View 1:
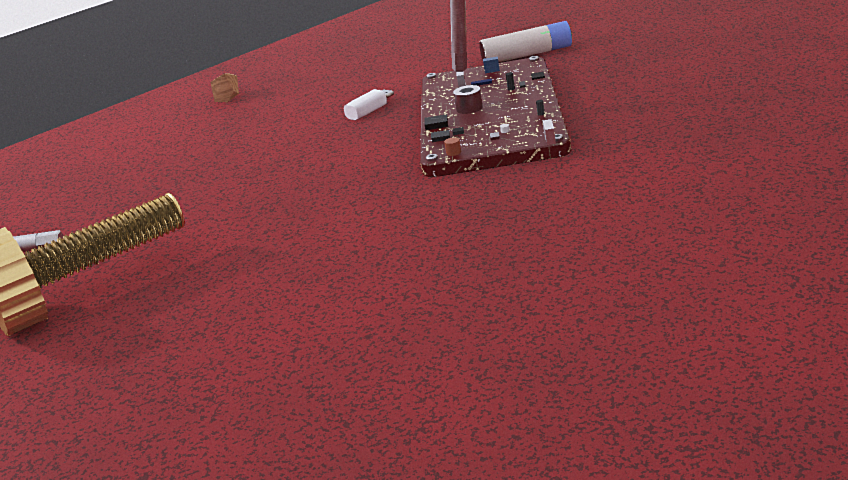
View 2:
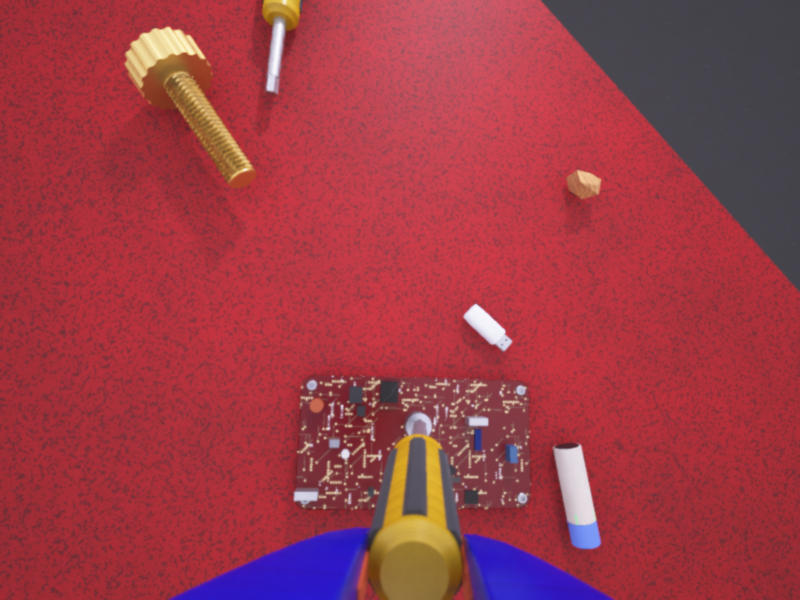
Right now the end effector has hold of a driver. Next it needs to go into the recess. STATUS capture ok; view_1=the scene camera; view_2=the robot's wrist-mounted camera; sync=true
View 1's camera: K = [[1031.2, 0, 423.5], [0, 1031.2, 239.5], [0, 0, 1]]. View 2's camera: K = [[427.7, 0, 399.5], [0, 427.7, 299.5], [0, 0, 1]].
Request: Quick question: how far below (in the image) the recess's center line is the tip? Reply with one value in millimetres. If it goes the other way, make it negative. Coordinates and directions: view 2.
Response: -2
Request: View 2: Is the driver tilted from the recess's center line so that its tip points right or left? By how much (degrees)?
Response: 10° right
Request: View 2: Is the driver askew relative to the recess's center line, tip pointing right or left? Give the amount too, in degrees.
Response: 10° right
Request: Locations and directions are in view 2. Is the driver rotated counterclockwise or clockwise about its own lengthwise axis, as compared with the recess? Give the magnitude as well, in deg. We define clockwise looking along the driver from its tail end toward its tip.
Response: 5° clockwise
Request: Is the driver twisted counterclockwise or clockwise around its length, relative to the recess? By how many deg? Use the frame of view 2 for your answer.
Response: 5° clockwise
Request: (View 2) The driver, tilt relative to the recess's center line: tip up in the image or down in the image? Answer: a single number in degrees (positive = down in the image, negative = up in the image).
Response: -7
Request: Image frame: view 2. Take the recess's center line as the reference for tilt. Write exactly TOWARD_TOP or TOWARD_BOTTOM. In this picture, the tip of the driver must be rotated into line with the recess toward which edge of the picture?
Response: TOWARD_BOTTOM
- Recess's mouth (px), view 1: (466, 90)
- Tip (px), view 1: (459, 69)
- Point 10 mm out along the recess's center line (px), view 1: (463, 70)
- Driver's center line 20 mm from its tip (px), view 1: (458, 30)
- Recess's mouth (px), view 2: (418, 426)
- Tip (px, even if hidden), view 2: (419, 426)
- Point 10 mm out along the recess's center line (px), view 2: (422, 429)
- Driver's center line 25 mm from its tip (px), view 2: (418, 442)
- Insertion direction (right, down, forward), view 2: [-0.11, 0.15, 0.98]
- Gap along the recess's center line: 11 mm
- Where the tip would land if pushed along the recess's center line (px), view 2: (415, 423)
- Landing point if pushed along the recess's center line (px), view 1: (463, 91)
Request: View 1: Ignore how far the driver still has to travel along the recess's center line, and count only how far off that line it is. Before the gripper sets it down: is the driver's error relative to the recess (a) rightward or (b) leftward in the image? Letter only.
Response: b
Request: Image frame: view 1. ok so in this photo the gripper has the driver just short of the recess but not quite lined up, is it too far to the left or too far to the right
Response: too far to the left
